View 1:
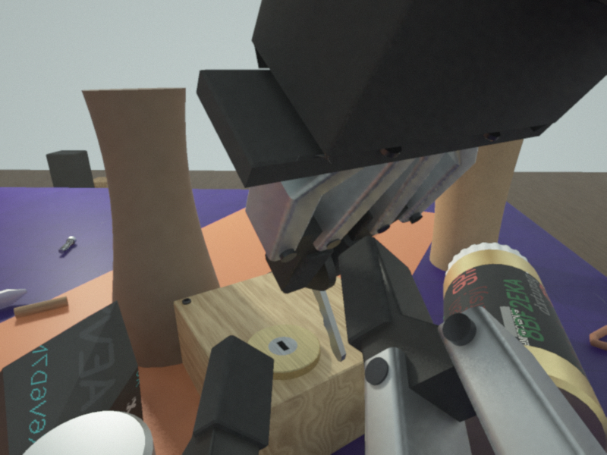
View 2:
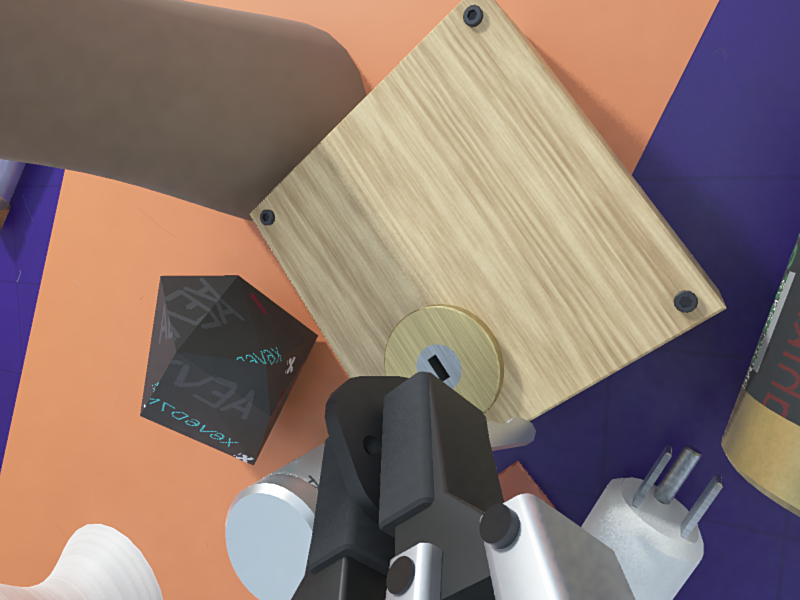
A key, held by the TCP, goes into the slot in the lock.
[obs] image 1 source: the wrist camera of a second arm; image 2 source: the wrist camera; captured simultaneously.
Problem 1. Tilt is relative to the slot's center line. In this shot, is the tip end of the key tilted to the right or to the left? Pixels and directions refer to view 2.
It's tilted to the right.
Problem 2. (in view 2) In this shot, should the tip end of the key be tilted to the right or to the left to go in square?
It should be tilted to the left.
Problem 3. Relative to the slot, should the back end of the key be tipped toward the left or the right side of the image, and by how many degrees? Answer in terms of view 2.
Toward the right side, 17.9 degrees
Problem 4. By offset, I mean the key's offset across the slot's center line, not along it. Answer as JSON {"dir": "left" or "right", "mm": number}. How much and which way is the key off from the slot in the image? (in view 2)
{"dir": "right", "mm": 24.2}
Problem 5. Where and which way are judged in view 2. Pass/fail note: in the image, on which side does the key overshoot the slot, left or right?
Right
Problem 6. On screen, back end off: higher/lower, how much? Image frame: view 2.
Higher, 10.1°
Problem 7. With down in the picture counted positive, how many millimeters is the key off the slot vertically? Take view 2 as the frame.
11.2 mm
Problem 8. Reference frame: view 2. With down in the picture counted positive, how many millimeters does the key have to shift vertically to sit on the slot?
-11.2 mm
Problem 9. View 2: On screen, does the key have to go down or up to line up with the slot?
Up
